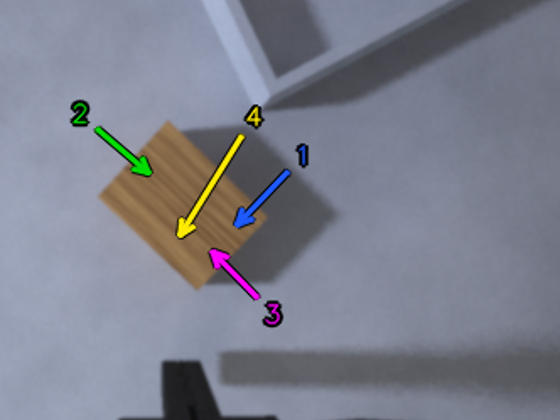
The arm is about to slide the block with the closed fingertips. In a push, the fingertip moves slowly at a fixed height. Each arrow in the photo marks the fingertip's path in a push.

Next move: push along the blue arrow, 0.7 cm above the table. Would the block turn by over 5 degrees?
Yes
